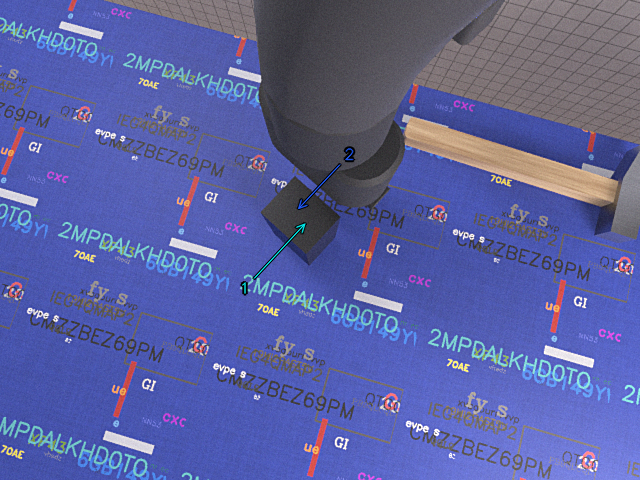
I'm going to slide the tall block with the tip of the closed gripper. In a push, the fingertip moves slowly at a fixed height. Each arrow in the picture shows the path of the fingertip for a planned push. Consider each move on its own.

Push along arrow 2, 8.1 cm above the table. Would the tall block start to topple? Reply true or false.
true

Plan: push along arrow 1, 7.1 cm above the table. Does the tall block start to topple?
Yes.
